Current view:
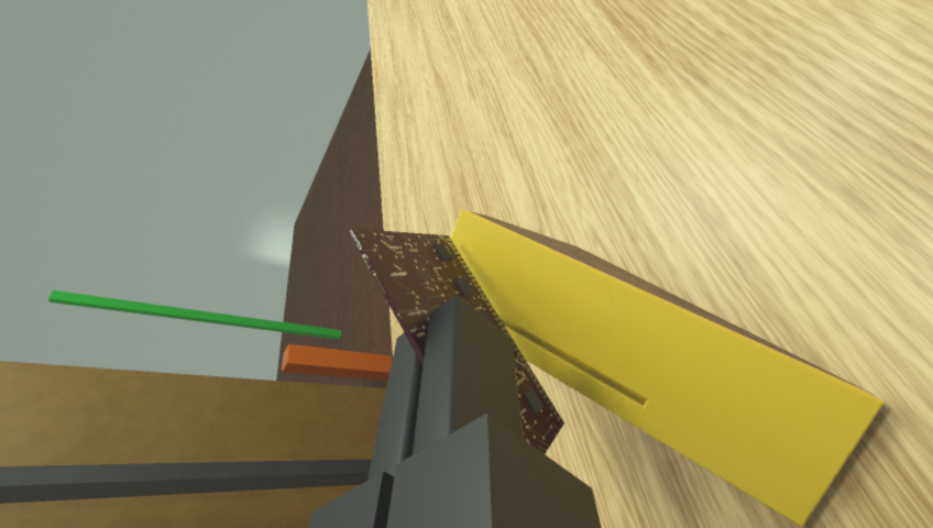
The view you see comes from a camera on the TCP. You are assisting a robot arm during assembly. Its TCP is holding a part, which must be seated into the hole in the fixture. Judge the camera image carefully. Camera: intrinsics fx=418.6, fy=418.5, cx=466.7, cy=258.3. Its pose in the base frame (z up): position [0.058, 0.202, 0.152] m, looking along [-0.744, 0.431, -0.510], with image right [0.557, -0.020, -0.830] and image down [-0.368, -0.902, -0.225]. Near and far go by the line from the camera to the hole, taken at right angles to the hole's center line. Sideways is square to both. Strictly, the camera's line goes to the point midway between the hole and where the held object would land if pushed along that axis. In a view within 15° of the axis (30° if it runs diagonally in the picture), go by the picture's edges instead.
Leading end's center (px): (501, 324)
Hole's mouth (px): (535, 341)
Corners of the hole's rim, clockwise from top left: (453, 290), (642, 398), (639, 404), (451, 295)
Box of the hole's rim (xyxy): [451, 290, 642, 404]
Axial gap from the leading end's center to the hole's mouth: 4.0 mm
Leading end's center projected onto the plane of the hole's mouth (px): (506, 323)
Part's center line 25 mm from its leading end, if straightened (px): (467, 335)
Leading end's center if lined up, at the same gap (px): (532, 343)
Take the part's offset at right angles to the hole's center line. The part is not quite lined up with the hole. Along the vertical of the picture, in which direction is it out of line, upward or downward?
Upward
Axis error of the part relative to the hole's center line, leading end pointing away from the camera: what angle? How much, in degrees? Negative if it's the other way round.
1.7
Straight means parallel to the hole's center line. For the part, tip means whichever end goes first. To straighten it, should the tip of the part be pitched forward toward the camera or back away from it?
The tip should be pitched forward toward the camera.
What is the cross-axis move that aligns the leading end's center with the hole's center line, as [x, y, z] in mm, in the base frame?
[7.5, -7.5, -6.6]
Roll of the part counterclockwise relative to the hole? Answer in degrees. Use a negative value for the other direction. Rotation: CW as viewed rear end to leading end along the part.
-31.3
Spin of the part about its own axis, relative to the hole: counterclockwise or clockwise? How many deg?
Clockwise, 31.3 degrees
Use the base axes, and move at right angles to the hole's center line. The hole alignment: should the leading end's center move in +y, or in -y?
-y
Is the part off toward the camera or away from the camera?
away from the camera
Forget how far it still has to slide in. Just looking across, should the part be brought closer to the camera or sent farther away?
closer
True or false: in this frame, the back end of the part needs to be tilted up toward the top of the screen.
True
